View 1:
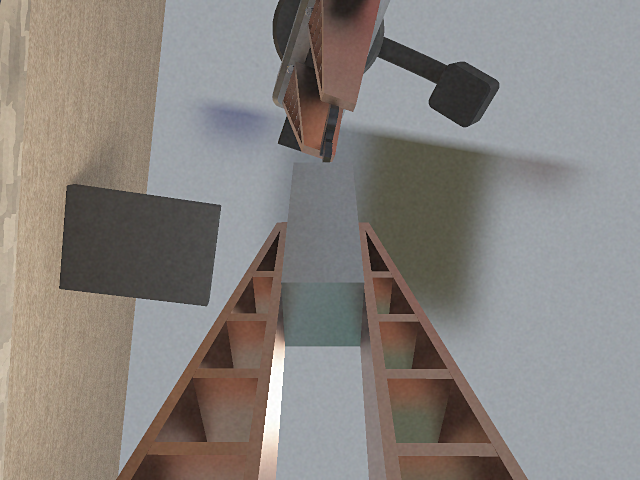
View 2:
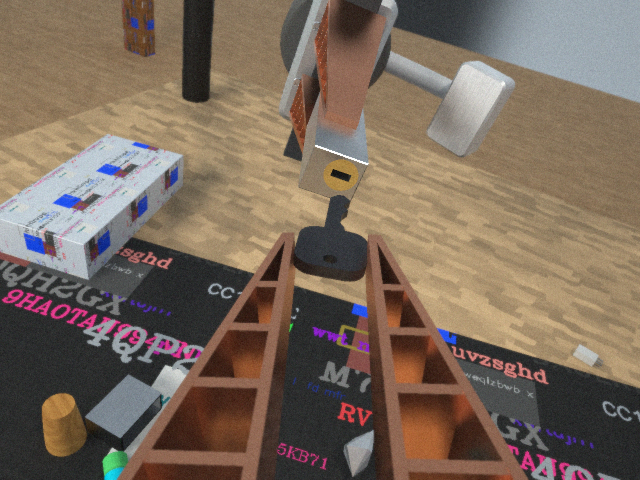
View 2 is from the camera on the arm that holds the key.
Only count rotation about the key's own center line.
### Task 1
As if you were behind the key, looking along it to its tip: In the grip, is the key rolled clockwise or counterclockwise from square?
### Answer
Clockwise
